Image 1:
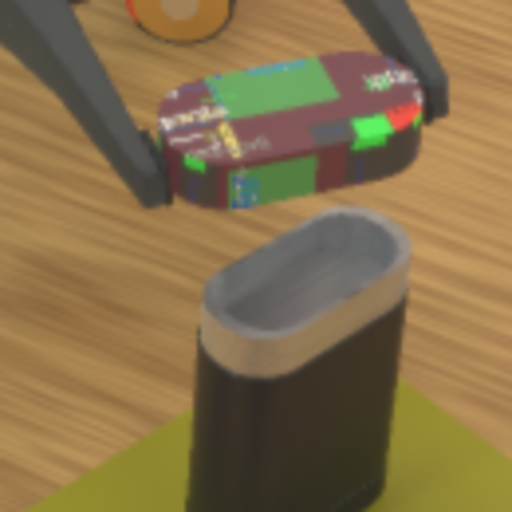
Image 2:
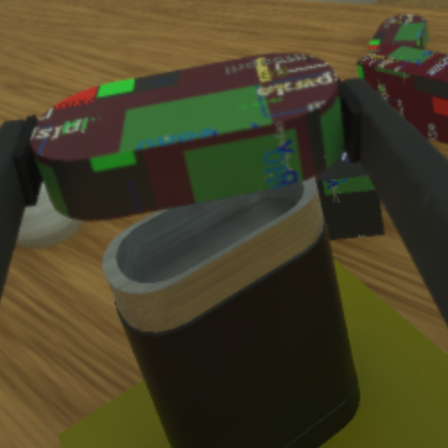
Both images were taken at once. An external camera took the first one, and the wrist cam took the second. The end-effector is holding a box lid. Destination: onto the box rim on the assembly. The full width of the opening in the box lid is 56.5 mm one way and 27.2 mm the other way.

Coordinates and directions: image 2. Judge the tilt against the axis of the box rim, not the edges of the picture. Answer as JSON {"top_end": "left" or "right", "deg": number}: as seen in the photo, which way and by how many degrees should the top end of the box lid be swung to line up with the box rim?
{"top_end": "left", "deg": 2.6}
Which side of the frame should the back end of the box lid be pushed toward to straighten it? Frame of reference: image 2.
Left
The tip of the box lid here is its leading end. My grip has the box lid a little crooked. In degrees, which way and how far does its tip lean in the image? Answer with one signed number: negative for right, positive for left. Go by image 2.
2.6°
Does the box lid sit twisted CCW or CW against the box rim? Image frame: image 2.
It sits twisted 25.4° CW.
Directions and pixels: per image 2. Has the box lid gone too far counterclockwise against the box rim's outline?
No
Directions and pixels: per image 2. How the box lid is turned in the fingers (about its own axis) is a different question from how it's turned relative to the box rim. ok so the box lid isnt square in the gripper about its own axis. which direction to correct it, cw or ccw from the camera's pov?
ccw
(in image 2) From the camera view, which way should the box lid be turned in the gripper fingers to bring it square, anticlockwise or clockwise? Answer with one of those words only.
anticlockwise
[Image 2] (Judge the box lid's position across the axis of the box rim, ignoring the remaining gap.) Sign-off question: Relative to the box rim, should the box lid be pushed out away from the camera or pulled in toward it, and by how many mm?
Out away from the camera, 12 mm
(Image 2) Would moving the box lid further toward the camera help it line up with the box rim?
No
